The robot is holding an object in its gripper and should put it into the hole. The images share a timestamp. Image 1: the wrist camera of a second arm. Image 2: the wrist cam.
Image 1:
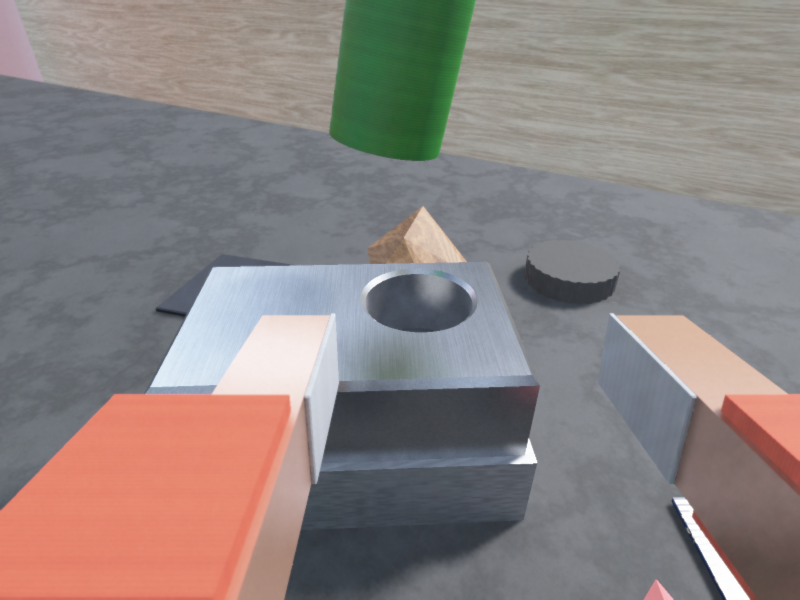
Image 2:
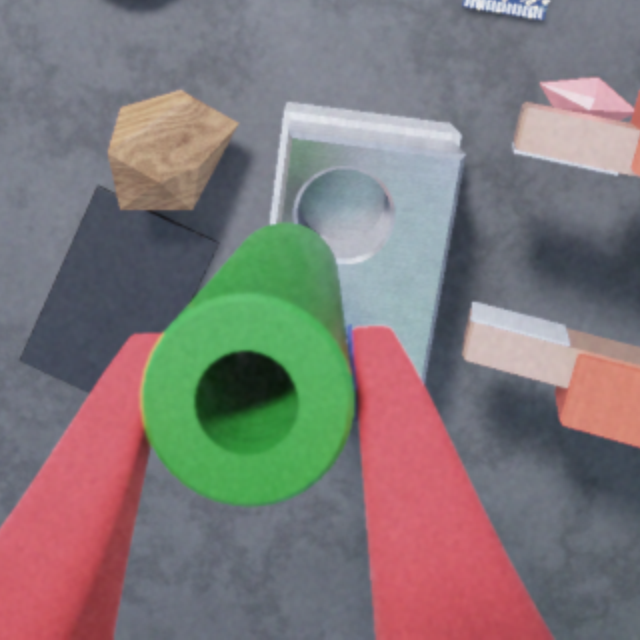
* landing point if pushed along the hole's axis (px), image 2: (289,234)
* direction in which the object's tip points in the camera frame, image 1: [-0.20, 0.84, 0.50]
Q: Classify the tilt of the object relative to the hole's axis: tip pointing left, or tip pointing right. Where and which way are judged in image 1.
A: left
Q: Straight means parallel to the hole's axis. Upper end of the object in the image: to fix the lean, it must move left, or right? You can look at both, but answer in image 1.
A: left
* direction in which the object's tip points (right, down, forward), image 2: [0.06, -0.01, 1.00]
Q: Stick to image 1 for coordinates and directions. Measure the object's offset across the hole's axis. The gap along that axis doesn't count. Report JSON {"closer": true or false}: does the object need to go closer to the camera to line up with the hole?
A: {"closer": true}
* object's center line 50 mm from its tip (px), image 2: (274,310)
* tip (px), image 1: (384,142)
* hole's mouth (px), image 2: (344,215)
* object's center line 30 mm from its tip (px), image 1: (406,22)
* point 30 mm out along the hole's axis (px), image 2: (347,242)
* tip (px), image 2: (285,276)
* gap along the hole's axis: 40.9 mm
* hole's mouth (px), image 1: (418,297)
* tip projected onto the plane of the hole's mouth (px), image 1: (386,268)
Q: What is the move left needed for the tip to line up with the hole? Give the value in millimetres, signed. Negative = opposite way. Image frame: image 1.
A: -10.2
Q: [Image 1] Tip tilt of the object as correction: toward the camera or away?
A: As correction, the tip should be tilted 3° away from the camera.
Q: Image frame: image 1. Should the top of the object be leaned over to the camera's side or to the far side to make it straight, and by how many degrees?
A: To the camera's side, 3 degrees.
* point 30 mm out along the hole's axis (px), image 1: (421,202)
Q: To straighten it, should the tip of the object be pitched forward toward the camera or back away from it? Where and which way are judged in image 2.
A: The tip should be pitched forward toward the camera.
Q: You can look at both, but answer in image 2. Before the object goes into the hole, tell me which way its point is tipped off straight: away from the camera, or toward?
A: Away
